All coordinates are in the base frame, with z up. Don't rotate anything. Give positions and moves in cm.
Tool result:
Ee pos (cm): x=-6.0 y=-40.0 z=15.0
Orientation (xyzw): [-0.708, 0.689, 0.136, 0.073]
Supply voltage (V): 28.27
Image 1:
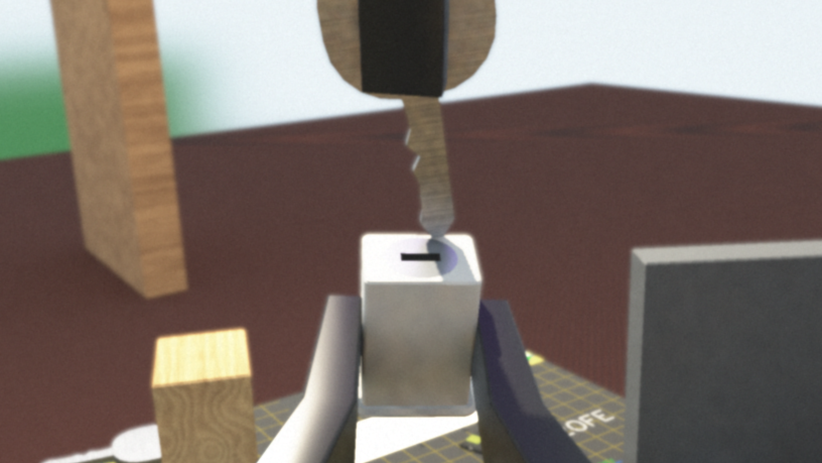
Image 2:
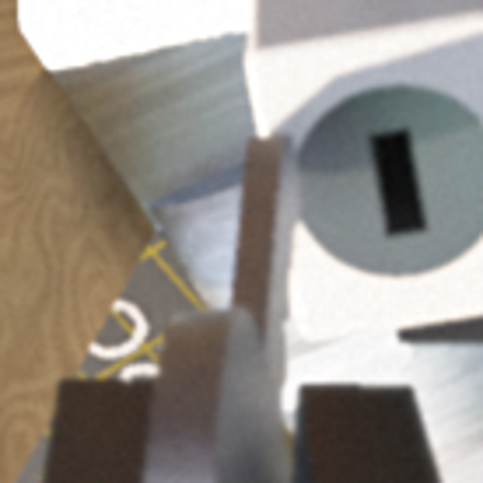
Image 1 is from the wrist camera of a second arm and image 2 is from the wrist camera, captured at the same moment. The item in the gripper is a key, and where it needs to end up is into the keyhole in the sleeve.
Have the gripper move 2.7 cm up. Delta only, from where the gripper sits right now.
x=0.0 y=0.0 z=2.7
